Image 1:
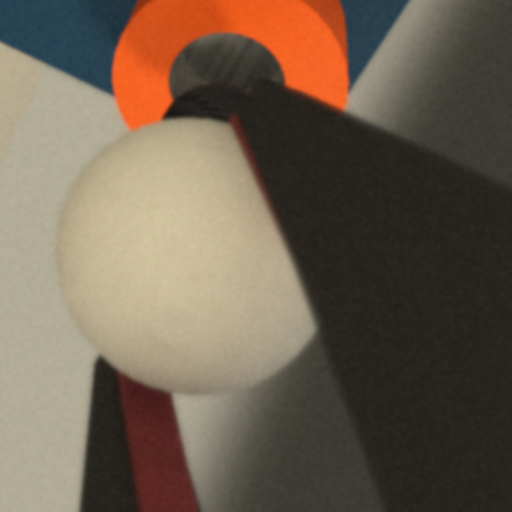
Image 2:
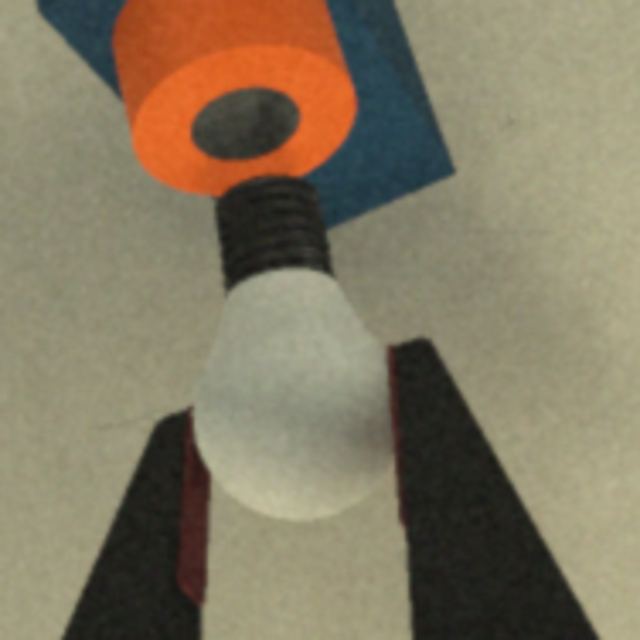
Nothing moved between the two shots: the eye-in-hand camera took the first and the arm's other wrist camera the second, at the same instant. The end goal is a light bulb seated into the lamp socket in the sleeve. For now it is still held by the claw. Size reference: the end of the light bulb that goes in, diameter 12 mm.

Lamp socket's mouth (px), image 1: (225, 84)
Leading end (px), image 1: (218, 134)
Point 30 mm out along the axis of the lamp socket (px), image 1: (195, 234)
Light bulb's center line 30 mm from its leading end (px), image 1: (183, 282)
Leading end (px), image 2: (267, 201)
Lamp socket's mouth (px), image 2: (245, 125)
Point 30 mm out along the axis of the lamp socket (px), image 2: (304, 345)
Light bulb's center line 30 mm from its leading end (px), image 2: (306, 454)
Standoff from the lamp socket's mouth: 0.0114 m
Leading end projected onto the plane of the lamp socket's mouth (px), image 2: (246, 123)
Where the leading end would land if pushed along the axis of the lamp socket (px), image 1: (227, 87)
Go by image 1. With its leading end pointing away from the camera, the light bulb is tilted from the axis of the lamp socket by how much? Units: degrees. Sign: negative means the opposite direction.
7
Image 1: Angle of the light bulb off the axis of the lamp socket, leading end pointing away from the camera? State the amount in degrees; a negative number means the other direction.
7
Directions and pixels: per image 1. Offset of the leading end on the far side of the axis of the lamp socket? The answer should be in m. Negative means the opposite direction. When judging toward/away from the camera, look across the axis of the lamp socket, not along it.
0.0002
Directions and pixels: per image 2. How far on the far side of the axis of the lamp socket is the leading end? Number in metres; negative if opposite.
-0.0003
